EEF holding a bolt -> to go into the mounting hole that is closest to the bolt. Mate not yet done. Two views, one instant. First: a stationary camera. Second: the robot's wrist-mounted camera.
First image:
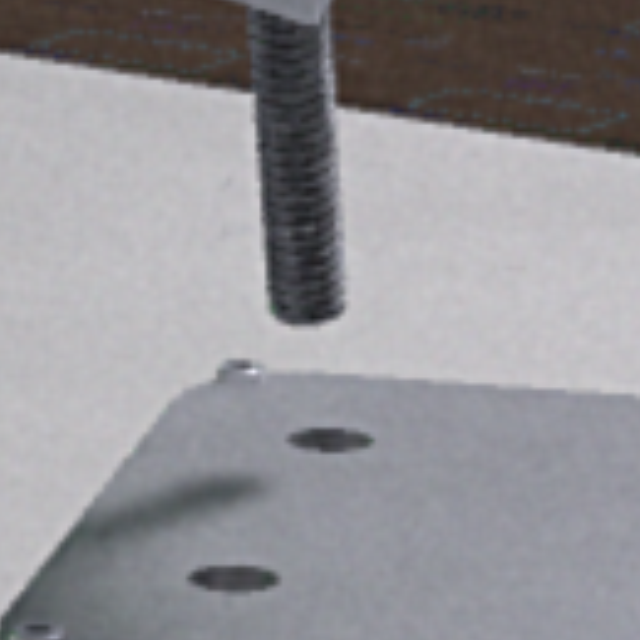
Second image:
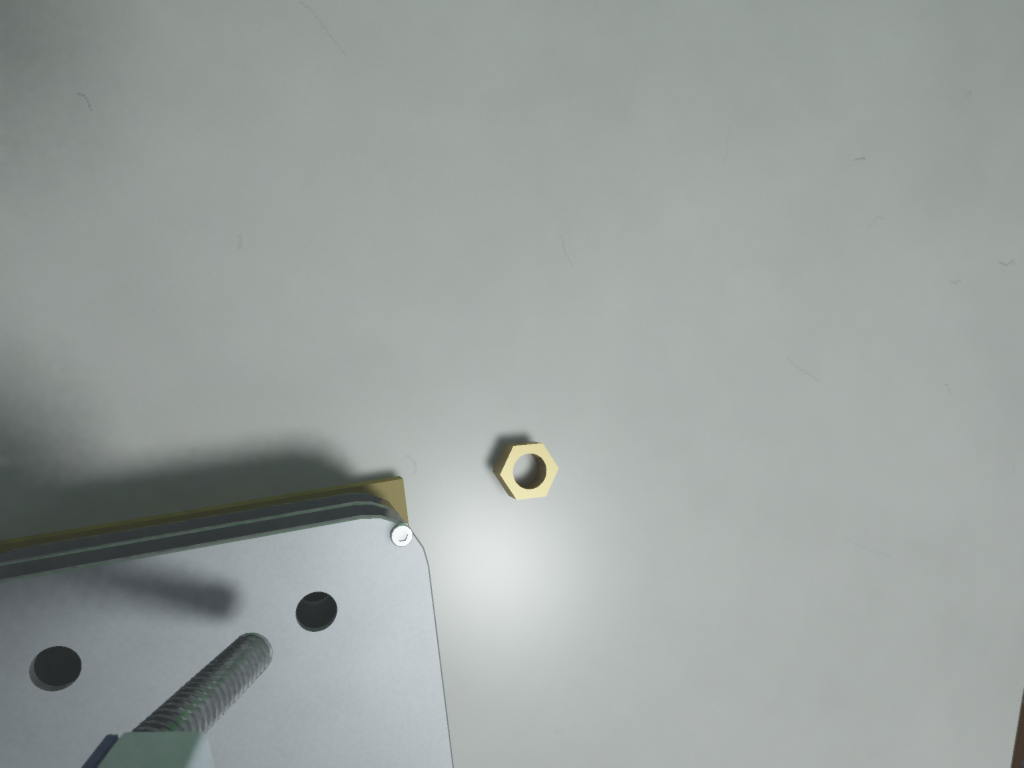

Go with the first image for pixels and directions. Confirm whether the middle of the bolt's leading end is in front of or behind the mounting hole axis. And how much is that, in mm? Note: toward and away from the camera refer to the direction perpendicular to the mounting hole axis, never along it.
12 mm in front
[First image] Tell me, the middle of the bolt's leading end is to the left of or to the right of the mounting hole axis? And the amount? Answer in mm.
2 mm left
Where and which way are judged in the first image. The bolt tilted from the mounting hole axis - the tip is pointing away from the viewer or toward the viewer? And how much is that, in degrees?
20 degrees away
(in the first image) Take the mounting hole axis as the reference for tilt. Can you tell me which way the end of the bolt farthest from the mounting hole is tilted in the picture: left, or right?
Left
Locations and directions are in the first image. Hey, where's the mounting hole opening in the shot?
(330, 440)
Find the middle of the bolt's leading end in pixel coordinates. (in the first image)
(308, 306)
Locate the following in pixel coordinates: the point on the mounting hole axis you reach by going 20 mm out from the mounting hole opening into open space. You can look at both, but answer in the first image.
(334, 245)
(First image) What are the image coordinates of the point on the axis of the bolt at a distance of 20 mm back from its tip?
(296, 134)
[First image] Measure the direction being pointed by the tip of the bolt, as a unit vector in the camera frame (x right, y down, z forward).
[0.05, 0.75, 0.66]
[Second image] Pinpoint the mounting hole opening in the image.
(316, 611)
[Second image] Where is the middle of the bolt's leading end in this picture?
(253, 652)
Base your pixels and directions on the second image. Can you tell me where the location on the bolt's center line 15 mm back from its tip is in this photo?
(212, 691)
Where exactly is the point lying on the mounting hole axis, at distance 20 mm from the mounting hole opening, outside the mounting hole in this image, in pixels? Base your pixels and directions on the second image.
(319, 645)
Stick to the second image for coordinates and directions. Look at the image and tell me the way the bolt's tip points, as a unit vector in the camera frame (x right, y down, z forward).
[0.04, -0.03, 1.00]
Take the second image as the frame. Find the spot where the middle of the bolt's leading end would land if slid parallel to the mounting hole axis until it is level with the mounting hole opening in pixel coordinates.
(258, 622)
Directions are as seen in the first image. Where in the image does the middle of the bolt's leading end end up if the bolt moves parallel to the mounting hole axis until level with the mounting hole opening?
(304, 471)
